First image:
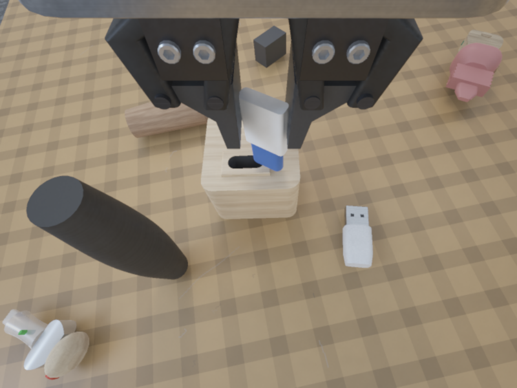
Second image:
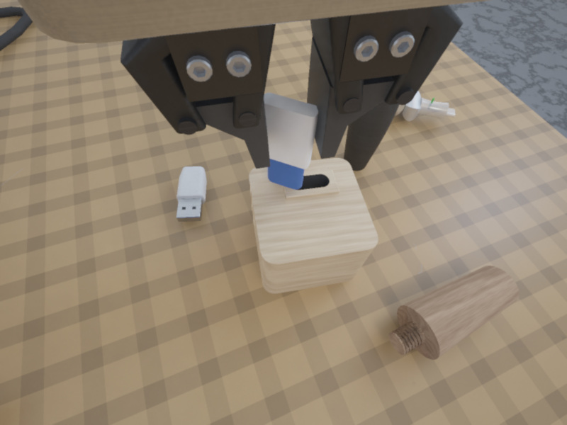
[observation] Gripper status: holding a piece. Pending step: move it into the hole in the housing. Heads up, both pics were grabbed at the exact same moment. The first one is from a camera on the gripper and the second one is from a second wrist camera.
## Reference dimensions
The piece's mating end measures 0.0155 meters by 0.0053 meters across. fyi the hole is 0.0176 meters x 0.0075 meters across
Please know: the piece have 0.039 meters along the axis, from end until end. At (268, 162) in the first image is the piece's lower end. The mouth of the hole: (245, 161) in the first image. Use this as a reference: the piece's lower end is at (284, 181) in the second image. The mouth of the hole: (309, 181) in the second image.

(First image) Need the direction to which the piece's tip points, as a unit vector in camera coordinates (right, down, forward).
[0.07, 0.42, 0.90]
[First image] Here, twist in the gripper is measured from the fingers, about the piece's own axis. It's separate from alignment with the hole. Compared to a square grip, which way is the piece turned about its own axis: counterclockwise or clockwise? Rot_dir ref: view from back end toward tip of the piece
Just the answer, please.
clockwise
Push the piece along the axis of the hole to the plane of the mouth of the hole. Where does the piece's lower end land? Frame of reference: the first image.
(268, 163)
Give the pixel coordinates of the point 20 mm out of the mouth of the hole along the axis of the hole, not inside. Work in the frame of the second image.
(315, 148)
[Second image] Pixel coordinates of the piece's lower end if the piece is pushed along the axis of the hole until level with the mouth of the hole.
(284, 182)
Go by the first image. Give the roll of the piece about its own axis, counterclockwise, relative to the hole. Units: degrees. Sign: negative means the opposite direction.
-31
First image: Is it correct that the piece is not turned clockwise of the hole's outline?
No
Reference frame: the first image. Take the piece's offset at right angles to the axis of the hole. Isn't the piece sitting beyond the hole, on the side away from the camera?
No
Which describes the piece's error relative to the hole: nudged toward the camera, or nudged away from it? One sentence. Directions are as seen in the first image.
It's nudged toward the camera.
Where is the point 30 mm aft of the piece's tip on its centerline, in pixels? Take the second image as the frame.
(288, 127)
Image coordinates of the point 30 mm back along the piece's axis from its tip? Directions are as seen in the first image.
(264, 119)
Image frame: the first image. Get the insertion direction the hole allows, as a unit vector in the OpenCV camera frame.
[0.07, 0.42, 0.90]
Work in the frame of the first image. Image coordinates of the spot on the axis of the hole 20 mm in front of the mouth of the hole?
(239, 135)
